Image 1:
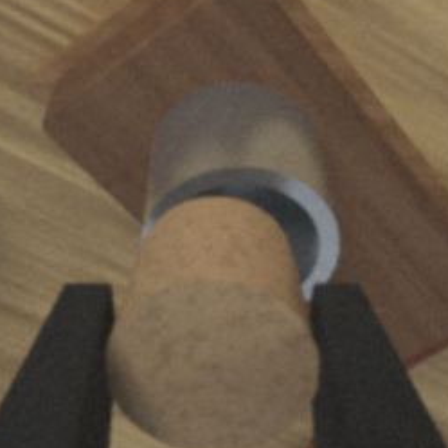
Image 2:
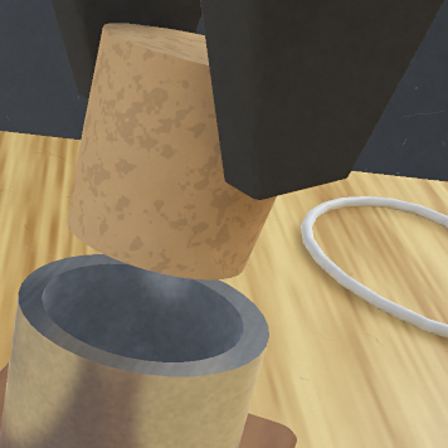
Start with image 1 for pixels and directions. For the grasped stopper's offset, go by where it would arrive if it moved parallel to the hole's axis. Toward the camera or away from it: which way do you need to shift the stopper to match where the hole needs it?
Away
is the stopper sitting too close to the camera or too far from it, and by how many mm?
too close to the camera, 3.5 mm
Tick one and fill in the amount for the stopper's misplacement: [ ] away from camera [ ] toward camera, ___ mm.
Toward camera, 3.5 mm
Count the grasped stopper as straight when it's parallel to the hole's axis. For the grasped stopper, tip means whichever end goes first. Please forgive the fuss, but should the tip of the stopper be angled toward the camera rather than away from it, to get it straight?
Yes
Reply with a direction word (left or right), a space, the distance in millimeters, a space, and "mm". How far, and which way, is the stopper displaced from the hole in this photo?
left 4.2 mm
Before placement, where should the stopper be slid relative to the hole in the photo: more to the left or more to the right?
It should be slid more to the right.
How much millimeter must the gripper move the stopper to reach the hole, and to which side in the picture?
4.2 mm to the right
